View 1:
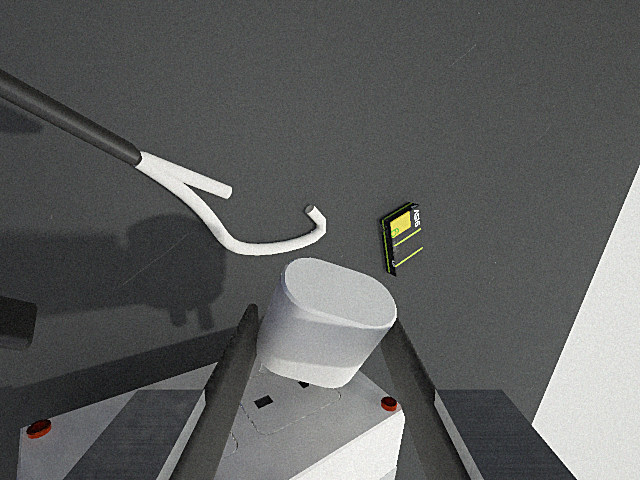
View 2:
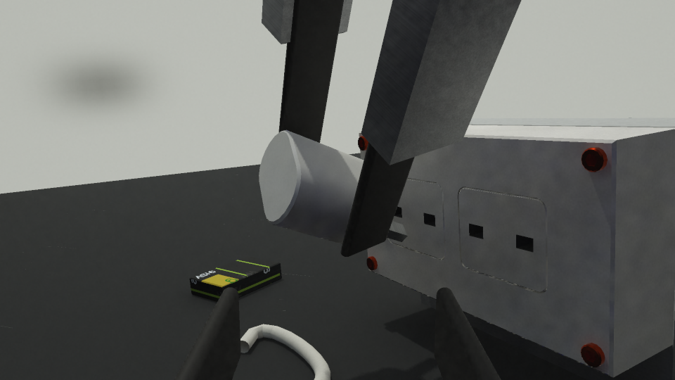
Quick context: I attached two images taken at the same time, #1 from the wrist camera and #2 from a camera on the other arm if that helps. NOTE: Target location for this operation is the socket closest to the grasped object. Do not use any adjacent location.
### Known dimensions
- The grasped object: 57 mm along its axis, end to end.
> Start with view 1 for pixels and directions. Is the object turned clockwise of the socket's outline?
Yes.
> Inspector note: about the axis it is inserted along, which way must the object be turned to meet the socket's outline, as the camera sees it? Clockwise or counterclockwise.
counterclockwise
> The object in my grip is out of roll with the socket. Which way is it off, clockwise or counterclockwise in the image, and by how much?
Clockwise, by 37°.
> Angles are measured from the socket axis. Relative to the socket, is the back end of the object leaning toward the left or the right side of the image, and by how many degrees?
Toward the right side, 14 degrees
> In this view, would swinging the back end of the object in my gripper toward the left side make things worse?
No
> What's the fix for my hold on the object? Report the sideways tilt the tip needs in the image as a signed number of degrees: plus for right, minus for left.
14°
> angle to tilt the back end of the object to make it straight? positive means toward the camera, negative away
-21°
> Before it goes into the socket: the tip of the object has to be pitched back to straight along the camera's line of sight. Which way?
Toward the lens
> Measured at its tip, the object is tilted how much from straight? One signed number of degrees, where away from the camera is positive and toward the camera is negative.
+21°
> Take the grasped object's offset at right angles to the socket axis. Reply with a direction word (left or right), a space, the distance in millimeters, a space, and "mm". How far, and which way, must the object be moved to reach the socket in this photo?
left 2.0 mm
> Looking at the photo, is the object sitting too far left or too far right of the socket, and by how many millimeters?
Too far right, 2.0 mm
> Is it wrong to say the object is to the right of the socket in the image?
No
